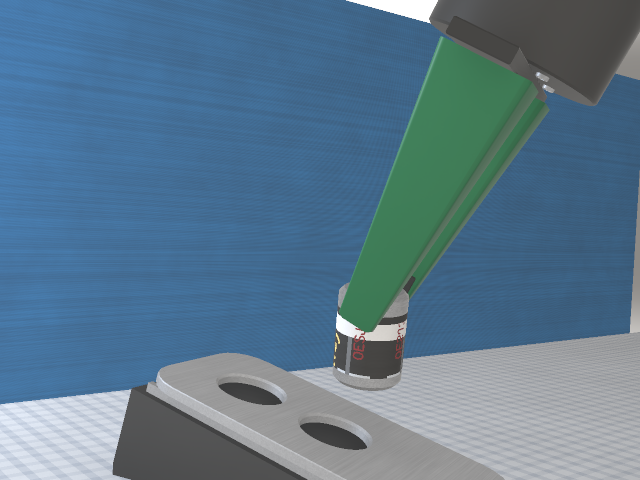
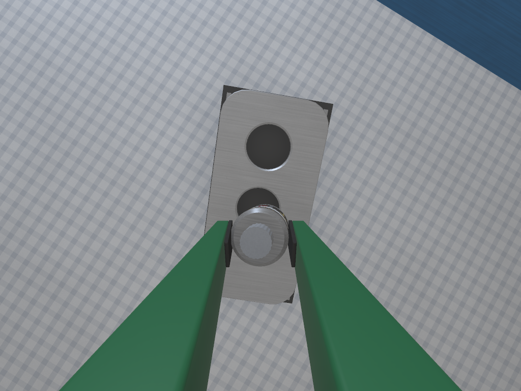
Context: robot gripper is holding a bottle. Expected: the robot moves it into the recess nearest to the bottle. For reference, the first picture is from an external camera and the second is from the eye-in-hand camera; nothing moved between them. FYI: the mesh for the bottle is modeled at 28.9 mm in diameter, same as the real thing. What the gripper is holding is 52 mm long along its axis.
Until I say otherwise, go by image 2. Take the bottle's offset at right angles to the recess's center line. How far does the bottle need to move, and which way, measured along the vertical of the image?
5 mm toward the top
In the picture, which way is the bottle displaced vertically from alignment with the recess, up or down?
Down
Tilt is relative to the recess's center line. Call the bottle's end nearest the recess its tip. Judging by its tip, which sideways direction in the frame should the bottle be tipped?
Left
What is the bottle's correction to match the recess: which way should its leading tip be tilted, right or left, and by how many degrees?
Left, 6 degrees
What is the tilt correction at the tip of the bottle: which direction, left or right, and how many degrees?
Left, 6°
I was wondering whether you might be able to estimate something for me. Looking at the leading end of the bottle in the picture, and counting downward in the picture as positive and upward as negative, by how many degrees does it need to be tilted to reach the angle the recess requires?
-10°
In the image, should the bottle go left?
Yes
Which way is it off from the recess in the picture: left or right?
Right
